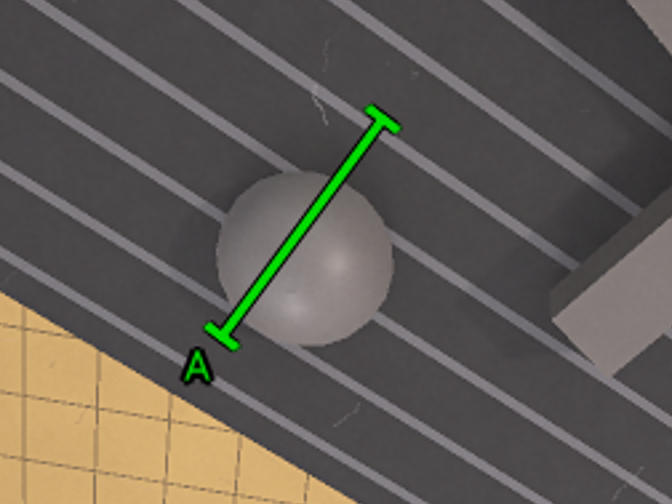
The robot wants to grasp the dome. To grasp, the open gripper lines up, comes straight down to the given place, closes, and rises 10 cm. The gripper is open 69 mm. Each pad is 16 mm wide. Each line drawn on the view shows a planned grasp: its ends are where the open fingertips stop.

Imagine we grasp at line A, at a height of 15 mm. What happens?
It slips out of the fingers as they lift.
